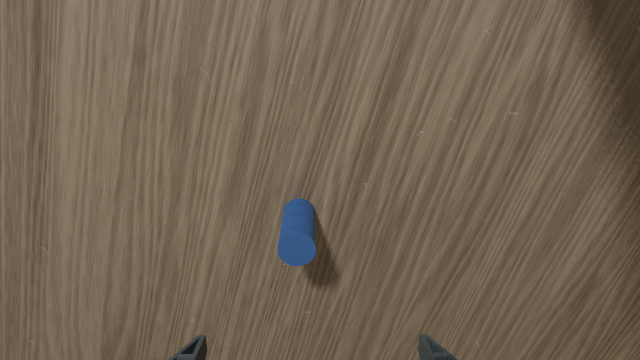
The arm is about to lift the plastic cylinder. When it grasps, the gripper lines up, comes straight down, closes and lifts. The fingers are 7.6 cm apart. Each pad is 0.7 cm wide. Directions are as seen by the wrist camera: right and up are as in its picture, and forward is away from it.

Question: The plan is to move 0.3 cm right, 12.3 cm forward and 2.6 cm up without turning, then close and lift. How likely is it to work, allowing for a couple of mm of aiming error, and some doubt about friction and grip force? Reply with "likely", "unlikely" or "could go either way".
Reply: likely

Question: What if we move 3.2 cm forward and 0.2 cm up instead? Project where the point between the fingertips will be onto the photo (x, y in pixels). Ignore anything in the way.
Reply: (314, 309)

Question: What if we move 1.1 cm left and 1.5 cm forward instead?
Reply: (285, 327)
